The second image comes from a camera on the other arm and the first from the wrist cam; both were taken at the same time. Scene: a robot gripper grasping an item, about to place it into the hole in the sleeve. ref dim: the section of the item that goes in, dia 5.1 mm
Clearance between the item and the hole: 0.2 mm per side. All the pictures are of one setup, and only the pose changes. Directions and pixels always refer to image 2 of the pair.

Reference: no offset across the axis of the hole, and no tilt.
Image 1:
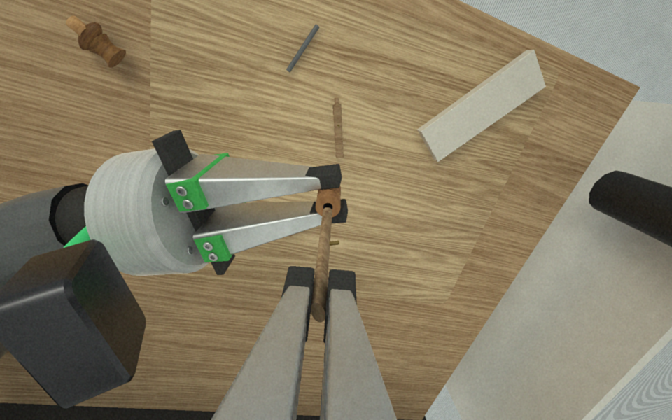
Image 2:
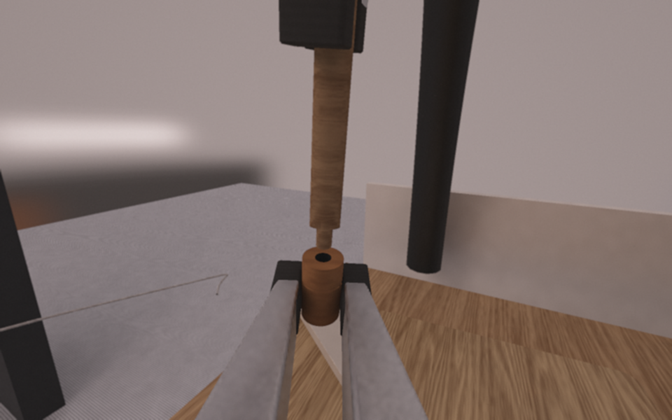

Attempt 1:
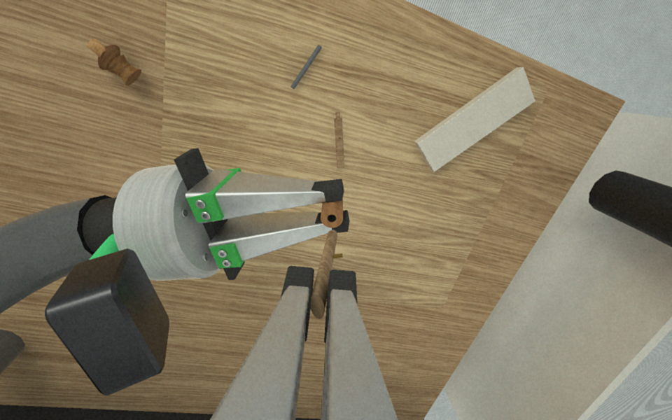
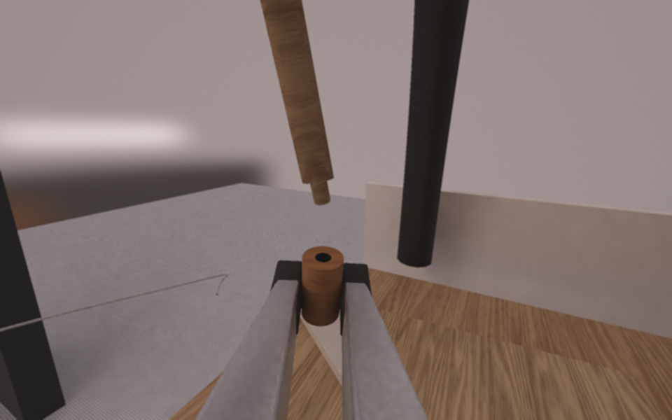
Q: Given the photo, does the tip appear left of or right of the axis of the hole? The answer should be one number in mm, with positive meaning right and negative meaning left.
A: -1.0
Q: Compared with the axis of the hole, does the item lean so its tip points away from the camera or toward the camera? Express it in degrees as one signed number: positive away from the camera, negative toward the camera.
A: 0
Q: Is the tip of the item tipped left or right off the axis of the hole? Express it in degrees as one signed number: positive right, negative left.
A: 13
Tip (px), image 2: (322,201)
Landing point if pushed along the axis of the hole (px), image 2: (320,254)

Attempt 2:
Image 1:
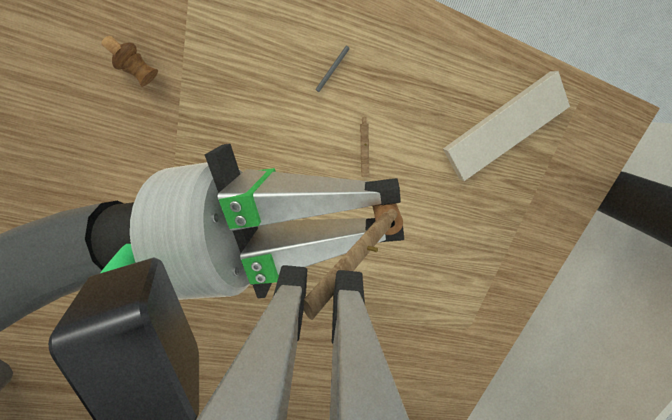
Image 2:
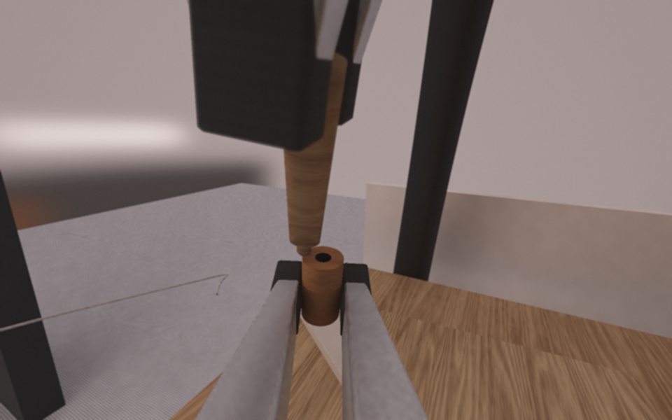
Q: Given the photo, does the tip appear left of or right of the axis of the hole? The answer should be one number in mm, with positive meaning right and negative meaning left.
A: -6.2
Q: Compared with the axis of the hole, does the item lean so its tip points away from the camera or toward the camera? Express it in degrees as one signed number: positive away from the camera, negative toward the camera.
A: 35
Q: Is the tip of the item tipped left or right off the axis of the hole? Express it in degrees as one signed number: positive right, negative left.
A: -2
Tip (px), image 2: (304,249)
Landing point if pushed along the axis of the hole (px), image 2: (304,253)
